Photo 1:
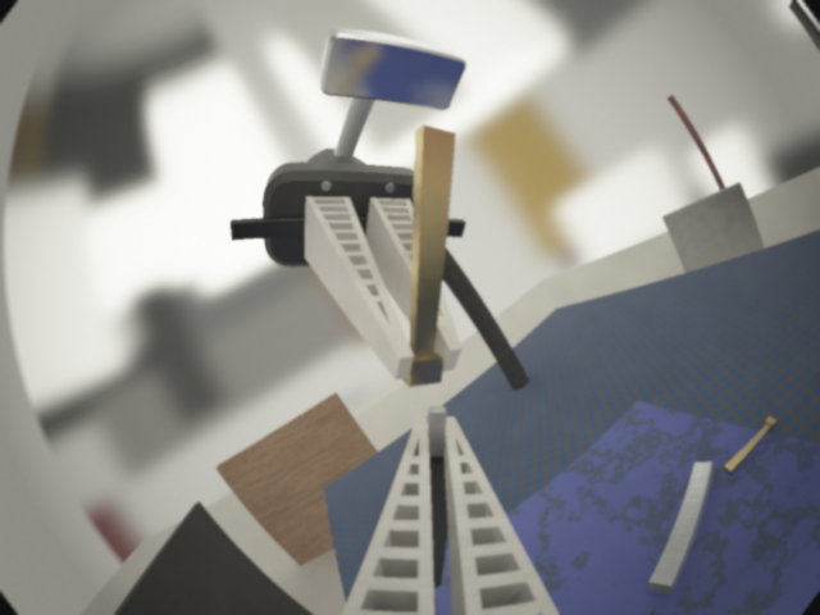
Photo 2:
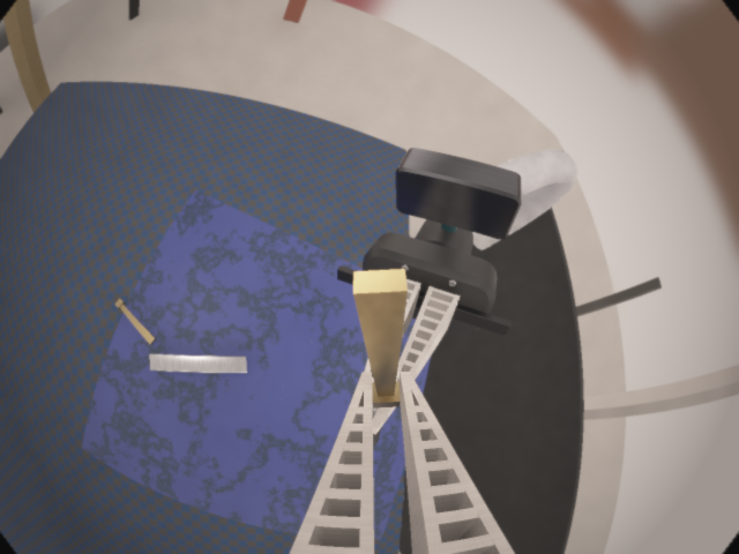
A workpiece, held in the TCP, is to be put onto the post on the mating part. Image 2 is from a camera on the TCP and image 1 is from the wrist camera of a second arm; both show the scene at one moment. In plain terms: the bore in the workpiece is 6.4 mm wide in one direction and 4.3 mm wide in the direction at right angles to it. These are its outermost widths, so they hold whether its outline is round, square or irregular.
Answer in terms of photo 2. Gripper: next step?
Swing the workpiece's back end 4 degrees right, pivoting on its leading end. Turn it 24 degrees clockwise, as seen from its back end. Shift the workpiece 6 mm left and 1 mm toward the camera. Then slide it straight on.
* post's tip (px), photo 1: [437, 407]
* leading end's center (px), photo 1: [419, 379]
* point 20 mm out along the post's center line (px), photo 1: [438, 349]
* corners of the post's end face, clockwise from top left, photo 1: [429, 405], [444, 405], [445, 409], [429, 409]
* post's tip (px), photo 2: [370, 404]
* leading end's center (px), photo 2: [386, 397]
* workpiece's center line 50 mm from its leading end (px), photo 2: [383, 341]
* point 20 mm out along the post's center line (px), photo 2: [370, 392]
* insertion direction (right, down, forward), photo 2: [0.00, 0.66, 0.75]
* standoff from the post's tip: 11 mm
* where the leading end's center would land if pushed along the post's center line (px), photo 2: [384, 404]
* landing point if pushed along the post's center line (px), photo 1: [419, 411]
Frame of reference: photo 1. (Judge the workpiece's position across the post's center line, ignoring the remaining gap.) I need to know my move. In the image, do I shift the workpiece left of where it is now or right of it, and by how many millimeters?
Right of it, 6 mm
